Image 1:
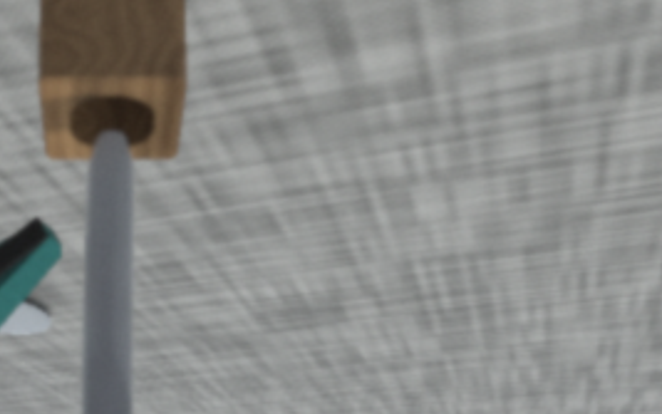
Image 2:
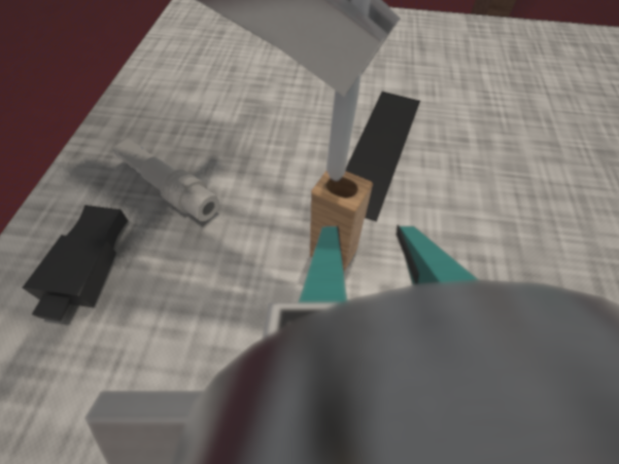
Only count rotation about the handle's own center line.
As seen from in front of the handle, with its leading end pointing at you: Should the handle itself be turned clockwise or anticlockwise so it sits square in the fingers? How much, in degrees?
10.3 degrees clockwise
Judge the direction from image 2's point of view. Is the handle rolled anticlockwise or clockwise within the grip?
Clockwise
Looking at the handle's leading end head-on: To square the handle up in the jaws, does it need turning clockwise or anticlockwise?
Clockwise
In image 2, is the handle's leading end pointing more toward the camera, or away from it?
Away
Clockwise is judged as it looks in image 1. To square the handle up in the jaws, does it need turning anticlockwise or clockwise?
Anticlockwise
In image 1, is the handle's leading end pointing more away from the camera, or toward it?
Away
